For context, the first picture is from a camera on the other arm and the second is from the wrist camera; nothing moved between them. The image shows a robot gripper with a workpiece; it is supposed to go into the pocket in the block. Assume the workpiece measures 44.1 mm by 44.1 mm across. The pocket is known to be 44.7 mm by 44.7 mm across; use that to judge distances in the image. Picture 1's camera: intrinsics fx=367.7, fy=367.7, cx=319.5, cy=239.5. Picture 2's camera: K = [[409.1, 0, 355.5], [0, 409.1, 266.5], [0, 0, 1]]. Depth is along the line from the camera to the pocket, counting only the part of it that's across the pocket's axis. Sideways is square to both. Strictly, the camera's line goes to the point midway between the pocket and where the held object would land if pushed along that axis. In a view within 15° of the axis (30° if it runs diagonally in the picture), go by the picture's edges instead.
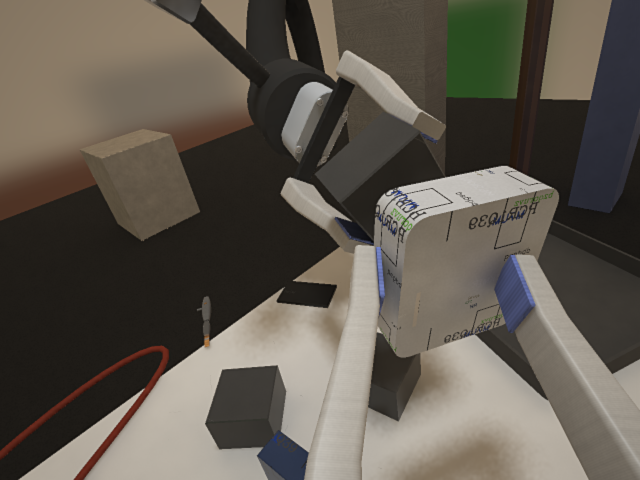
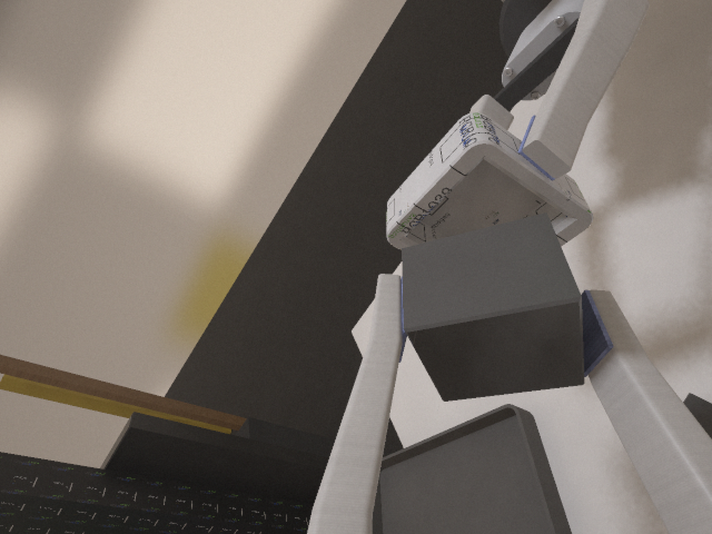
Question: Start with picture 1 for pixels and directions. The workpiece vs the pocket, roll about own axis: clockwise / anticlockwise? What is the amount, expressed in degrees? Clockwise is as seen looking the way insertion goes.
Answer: 35 degrees clockwise

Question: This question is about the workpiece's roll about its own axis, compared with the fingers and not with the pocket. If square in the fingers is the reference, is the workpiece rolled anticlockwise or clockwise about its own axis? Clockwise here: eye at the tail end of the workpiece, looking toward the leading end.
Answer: Anticlockwise

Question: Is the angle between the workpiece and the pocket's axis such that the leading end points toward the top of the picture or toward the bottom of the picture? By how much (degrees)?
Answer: 0 degrees

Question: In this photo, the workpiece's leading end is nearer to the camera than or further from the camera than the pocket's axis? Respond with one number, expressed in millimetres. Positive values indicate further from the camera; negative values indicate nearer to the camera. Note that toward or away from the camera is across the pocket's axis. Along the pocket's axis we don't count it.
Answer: -6

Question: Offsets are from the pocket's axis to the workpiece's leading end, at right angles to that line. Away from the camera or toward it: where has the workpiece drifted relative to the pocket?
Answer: Toward it
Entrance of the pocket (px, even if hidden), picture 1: [438, 247]
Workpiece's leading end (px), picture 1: [402, 200]
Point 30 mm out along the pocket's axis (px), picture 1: [400, 213]
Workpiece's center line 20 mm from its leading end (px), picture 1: [382, 182]
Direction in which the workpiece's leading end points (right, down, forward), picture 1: [0.33, 0.52, -0.79]
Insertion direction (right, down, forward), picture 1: [0.33, 0.52, -0.79]
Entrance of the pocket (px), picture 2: [484, 230]
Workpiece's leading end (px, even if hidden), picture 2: [482, 275]
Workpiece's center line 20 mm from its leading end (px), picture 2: [492, 322]
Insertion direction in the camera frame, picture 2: [0.06, -0.72, 0.69]
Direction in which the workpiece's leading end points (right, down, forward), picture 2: [0.06, -0.72, 0.69]
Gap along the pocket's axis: 29 mm
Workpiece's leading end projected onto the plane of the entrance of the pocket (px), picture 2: [471, 221]
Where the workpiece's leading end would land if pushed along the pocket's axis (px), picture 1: [440, 231]

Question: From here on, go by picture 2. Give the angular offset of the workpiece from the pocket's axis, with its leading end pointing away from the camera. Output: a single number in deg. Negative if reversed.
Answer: 0

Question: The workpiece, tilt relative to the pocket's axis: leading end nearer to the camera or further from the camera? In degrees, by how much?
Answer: 0 degrees
